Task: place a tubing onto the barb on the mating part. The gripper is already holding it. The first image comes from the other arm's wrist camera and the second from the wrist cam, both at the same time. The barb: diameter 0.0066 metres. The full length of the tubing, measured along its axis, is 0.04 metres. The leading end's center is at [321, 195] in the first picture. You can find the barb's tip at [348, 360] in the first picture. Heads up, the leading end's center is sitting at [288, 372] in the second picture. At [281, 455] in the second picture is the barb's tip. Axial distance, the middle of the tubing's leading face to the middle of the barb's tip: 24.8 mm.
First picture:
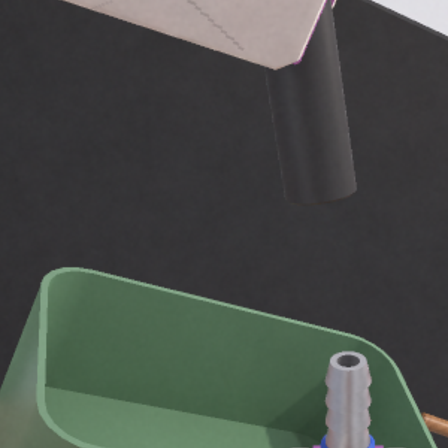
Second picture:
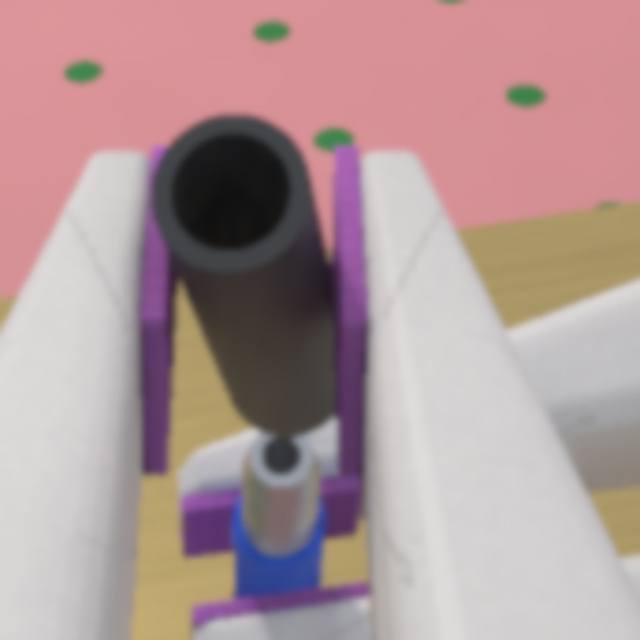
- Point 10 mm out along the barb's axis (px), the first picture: [348, 298]
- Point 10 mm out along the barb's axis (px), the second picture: [283, 406]
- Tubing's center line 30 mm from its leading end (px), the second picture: [247, 243]
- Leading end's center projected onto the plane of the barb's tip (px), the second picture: [284, 500]
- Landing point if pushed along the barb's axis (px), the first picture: [322, 359]
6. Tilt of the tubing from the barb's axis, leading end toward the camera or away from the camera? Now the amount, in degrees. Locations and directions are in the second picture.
Away, 9°
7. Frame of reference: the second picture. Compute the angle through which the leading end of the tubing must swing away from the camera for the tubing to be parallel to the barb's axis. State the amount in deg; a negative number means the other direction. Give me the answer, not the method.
-9
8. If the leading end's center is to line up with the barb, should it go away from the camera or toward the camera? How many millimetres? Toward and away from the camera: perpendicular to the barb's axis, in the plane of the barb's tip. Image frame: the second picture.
Away, 3.7 mm
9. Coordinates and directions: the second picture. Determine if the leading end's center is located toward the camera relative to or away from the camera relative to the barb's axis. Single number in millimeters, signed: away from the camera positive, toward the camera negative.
-3.7
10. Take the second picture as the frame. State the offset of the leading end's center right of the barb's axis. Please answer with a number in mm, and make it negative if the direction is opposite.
+0.4
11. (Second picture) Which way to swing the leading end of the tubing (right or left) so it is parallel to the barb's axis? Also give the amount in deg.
Left, 5°
